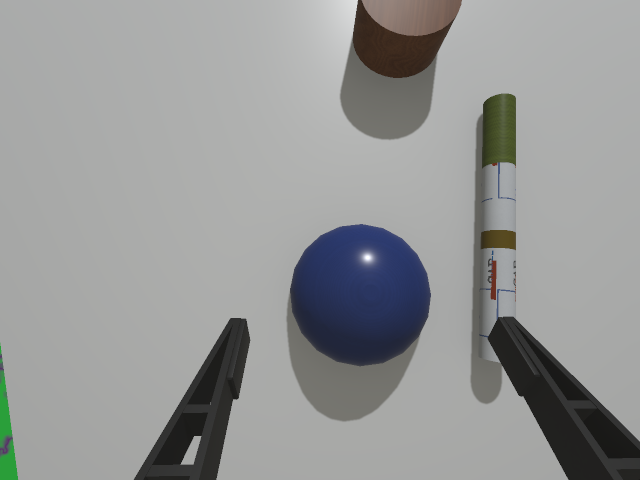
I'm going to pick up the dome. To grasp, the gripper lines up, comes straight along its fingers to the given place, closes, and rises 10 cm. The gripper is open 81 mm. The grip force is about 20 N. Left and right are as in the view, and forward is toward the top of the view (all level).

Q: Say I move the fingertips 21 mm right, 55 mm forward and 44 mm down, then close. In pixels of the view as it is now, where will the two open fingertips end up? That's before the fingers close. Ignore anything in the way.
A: (312, 205) and (471, 205)

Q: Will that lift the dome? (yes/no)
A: no

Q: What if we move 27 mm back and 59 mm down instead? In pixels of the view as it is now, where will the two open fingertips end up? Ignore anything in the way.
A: (271, 369) and (430, 368)
